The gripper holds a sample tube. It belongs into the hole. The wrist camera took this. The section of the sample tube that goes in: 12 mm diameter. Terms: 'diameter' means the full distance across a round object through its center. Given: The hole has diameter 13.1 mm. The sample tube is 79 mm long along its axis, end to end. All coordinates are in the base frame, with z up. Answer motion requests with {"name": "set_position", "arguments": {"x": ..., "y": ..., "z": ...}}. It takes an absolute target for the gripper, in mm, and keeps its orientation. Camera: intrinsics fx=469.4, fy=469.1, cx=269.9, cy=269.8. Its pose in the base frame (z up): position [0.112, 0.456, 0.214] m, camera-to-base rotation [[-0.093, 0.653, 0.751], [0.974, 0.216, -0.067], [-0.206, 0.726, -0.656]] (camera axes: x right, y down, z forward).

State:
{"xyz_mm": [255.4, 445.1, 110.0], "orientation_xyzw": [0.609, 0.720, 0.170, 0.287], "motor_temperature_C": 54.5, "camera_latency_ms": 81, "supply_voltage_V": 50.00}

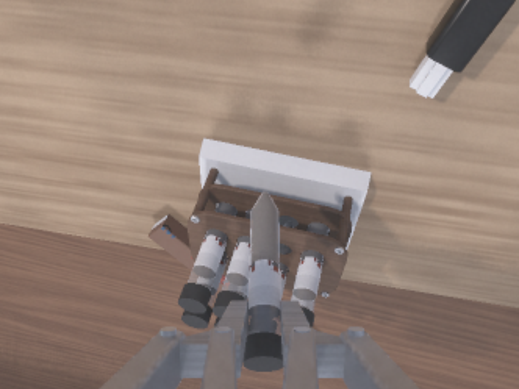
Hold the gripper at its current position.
{"name": "set_position", "arguments": {"x": 255.4, "y": 445.1, "z": 110.0}}
